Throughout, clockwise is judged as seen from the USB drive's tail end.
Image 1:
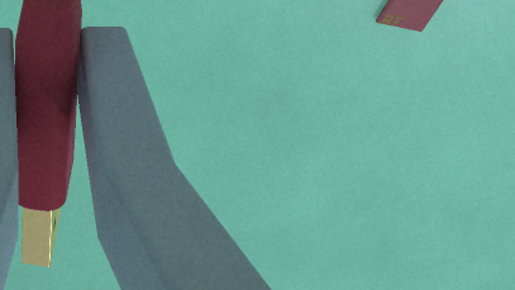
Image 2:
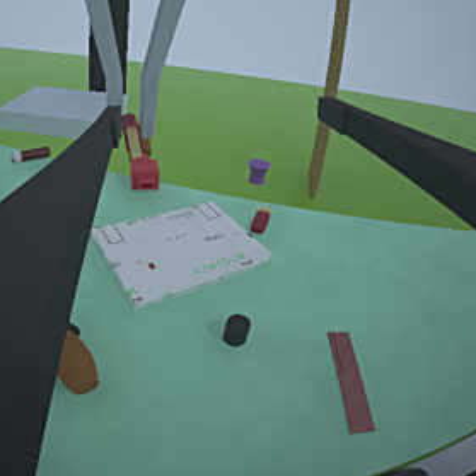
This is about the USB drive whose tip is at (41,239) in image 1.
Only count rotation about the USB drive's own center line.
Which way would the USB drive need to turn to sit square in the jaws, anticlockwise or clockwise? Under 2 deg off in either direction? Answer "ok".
Anticlockwise
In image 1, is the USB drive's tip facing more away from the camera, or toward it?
Away
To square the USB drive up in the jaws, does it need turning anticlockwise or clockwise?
Anticlockwise
